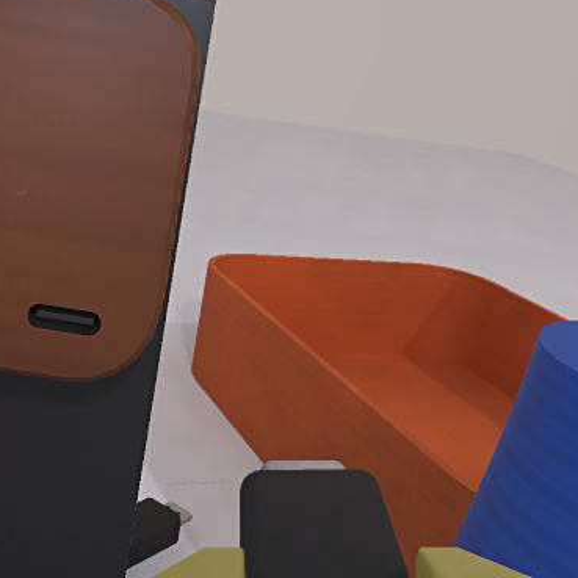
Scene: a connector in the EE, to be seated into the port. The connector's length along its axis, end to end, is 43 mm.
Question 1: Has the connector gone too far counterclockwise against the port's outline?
Yes
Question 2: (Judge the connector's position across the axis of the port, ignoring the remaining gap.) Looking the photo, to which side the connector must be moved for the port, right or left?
Left
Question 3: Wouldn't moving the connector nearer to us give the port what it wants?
Yes
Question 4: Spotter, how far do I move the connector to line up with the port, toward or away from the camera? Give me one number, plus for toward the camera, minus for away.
+4.8 mm
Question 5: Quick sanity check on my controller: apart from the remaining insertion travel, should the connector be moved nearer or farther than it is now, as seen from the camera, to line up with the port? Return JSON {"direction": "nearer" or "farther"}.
{"direction": "nearer"}
